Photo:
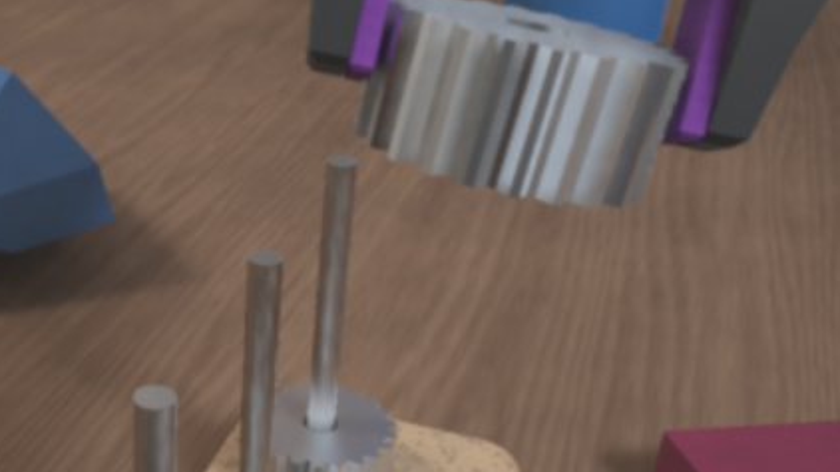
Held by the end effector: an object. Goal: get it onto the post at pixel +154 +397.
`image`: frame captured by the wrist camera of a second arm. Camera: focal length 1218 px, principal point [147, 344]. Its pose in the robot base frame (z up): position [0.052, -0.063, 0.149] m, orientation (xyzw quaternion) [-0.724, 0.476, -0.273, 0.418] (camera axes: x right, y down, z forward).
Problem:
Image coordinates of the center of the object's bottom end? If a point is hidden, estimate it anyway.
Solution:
[495, 158]

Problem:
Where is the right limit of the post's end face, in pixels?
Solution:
[176, 398]

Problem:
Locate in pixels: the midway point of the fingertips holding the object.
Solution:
[514, 108]

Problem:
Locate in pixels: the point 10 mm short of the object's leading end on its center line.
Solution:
[524, 59]

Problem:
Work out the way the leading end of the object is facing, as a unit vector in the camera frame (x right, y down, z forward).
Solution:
[-0.17, 0.90, 0.40]

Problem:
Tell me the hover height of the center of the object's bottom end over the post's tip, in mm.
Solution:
31

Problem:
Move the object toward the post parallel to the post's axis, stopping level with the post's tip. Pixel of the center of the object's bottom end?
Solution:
[456, 414]

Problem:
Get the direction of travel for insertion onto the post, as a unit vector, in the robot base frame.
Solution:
[0.00, 0.00, -1.00]

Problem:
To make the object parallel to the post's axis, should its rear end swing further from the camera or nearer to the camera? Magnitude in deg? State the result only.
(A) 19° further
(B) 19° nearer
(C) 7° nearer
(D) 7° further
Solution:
C

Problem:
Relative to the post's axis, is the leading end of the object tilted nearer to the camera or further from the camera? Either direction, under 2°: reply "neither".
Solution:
Nearer

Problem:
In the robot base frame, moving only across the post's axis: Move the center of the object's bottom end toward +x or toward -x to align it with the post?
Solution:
-x

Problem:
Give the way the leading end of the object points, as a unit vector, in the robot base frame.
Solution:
[-0.16, 0.12, -0.98]

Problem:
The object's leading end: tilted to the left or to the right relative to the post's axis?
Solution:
Left

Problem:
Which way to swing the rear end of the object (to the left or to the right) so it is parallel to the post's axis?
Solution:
Left
